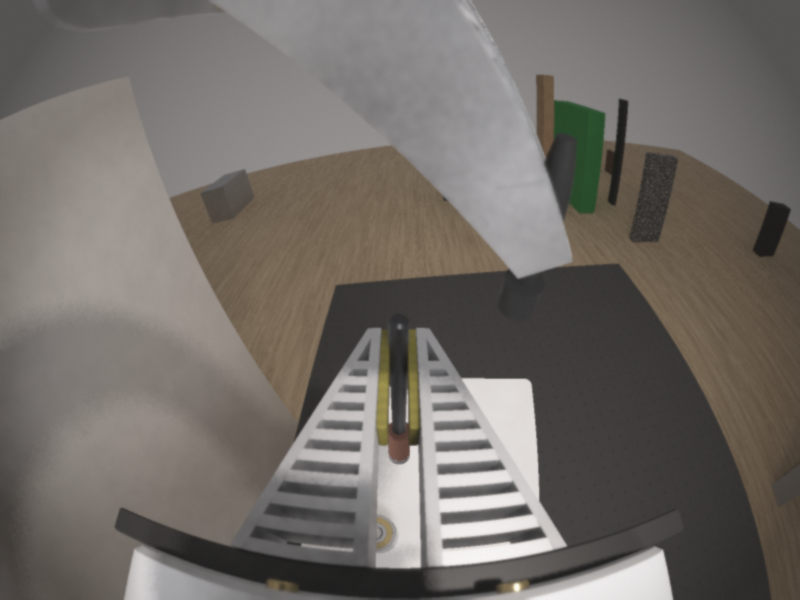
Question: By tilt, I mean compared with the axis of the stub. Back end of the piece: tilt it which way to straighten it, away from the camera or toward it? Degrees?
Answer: Away from the camera, 10.6°
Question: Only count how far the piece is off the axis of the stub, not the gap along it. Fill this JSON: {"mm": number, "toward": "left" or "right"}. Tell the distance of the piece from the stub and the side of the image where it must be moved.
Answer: {"mm": 28, "toward": "left"}
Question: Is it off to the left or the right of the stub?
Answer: right
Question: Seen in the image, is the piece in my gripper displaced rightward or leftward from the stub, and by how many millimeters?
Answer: Rightward, 28 mm
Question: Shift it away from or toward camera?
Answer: Toward
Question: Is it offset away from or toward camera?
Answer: Away
